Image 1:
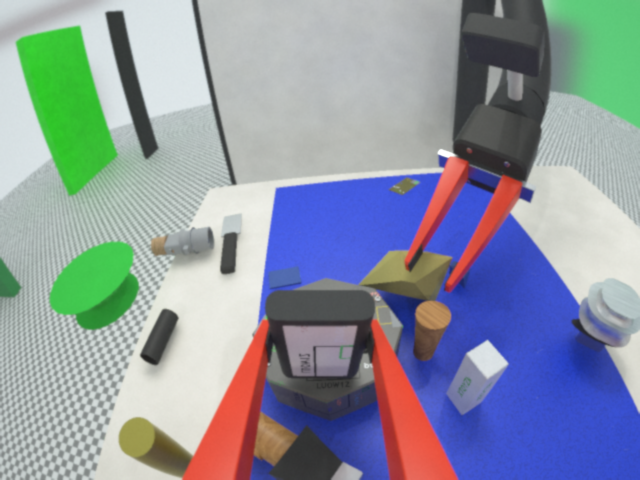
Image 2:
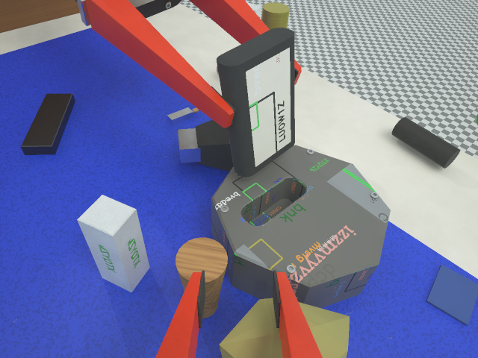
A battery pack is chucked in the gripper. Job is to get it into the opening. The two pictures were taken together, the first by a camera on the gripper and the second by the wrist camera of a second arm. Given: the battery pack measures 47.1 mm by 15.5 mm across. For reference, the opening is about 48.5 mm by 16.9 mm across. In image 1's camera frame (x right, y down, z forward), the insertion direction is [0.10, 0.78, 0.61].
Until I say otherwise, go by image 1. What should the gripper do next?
Swing the battery pack's upper end 4.8 degrees left and 8.3 degrees away from the camera, pivoting on its bottom. Move the battery pack 16.3 mm right and 22.5 mm away from the camera. Then push it straight in.

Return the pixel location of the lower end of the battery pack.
[319, 367]

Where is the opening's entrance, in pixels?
[342, 344]

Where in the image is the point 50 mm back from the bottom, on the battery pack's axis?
[319, 329]

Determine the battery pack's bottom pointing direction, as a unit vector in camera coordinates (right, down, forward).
[0.00, 0.70, 0.72]

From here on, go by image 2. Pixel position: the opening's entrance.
[274, 199]

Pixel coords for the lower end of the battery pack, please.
[265, 154]

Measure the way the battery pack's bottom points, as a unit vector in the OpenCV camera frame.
[0.11, 0.71, 0.69]

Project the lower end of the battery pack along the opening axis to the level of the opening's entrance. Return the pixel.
[263, 168]

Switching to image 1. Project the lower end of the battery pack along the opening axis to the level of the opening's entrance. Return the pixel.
[321, 375]
